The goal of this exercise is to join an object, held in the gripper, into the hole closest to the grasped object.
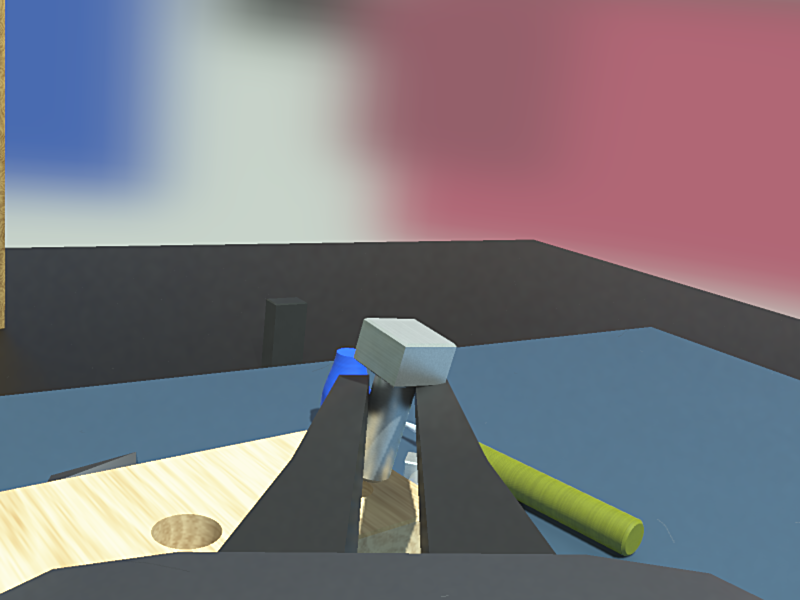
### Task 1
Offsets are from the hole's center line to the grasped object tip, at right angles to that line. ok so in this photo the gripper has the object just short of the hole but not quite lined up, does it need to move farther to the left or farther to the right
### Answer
farther to the left
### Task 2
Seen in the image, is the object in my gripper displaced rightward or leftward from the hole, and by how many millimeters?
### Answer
Rightward, 3.2 mm
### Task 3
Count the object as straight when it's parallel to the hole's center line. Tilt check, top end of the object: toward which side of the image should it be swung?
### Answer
Left
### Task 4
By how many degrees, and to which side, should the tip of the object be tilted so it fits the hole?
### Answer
9° to the right
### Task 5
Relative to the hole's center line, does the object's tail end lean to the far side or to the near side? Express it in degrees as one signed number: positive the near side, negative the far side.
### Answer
1
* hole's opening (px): [351, 487]
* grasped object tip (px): [368, 474]
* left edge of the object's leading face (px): [353, 471]
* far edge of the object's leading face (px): [368, 468]
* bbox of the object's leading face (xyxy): [353, 467, 383, 482]
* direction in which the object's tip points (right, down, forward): [-0.27, 0.93, 0.25]
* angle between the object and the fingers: 88°
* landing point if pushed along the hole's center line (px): [366, 489]
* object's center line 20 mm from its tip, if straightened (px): [377, 387]
